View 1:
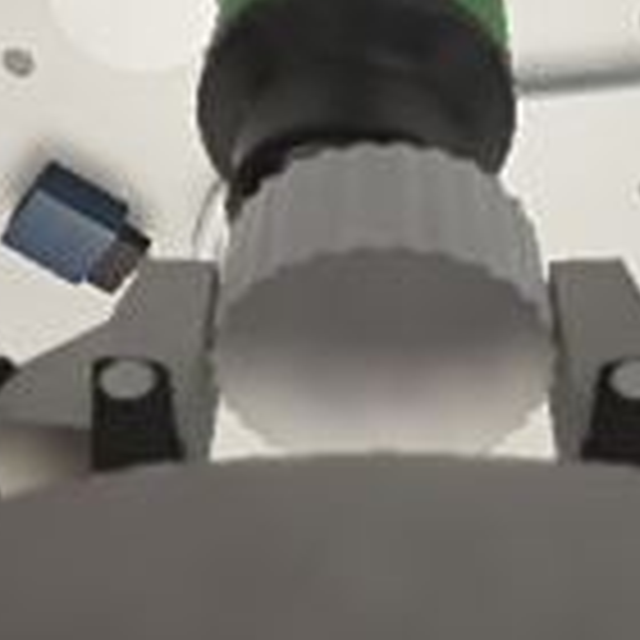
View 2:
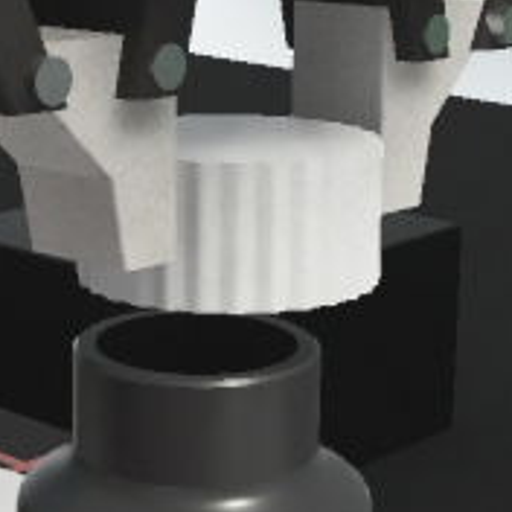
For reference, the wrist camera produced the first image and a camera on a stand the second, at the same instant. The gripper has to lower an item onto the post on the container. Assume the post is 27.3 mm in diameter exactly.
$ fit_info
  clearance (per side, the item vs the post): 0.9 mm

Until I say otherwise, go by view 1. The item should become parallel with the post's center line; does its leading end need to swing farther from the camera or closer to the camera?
Closer
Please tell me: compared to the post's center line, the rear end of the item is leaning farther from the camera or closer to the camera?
Closer
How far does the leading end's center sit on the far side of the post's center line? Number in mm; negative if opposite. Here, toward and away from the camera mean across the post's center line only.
0.5
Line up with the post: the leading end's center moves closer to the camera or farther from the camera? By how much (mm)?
Closer, 0.5 mm
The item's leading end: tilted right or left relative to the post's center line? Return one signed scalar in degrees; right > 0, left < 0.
-1
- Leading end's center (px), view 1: [383, 266]
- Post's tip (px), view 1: [347, 219]
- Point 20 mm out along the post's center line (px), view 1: [336, 352]
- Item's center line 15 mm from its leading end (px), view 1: [383, 368]
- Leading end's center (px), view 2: [228, 276]
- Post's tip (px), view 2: [197, 342]
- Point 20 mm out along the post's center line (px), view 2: [199, 164]
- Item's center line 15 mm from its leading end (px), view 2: [229, 142]
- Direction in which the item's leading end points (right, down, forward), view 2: [-0.01, 0.98, 0.19]
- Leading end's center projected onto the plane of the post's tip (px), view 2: [227, 335]
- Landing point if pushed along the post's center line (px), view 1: [384, 224]
